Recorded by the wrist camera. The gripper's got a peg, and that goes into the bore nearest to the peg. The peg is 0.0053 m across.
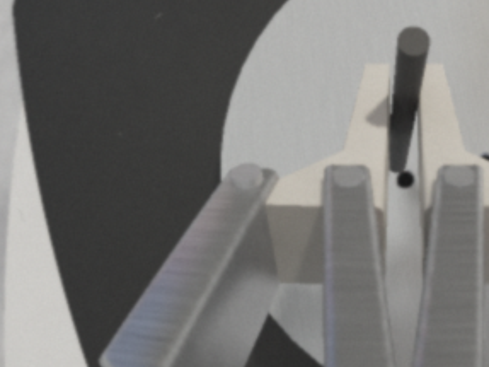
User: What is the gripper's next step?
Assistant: Tilt the peg's tail end 8 degrees left and 5 degrees toward the bottom of the picture, pivoting on its lower end. Then push it straight in.
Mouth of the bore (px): [405, 179]
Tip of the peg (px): [396, 163]
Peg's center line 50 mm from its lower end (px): [407, 84]
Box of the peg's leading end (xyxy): [386, 153, 406, 173]
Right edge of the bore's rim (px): [414, 179]
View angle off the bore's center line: 11 degrees
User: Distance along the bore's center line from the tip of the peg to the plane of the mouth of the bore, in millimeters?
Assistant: Hard to tell from nearly end-on: probably 12 to 31 mm. A look from the side would help.
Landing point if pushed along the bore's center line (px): [404, 179]
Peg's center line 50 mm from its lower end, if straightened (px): [367, 107]
